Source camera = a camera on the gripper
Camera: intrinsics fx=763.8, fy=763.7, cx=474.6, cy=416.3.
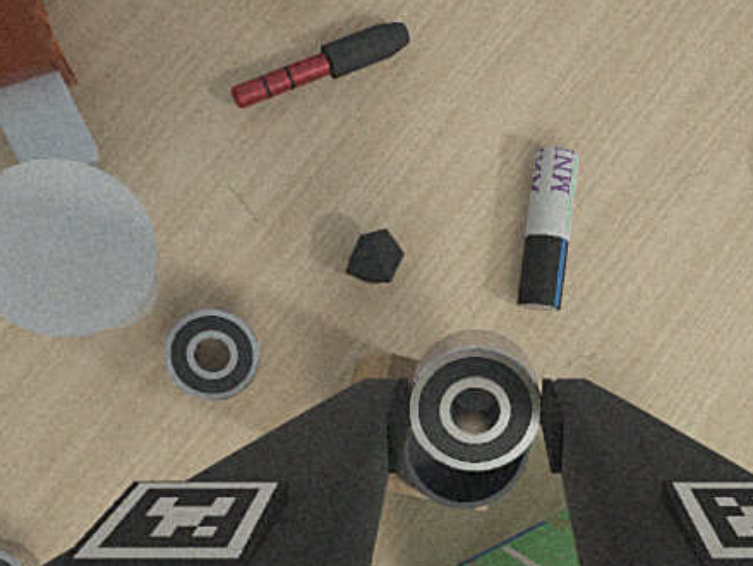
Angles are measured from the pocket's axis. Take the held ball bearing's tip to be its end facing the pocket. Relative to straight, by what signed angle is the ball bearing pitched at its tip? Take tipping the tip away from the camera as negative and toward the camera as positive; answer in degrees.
-13.8°
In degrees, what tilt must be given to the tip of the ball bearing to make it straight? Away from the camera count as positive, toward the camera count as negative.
-13.8°
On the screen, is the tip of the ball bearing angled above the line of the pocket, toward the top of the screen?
Yes
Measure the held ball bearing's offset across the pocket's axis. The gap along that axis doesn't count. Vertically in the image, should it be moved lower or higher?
Lower
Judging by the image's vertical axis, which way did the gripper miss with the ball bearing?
Up
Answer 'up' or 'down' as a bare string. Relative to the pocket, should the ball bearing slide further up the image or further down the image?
down
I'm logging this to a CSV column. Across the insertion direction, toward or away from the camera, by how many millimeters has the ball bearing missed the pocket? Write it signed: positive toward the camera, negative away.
2
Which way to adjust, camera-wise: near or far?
Far.
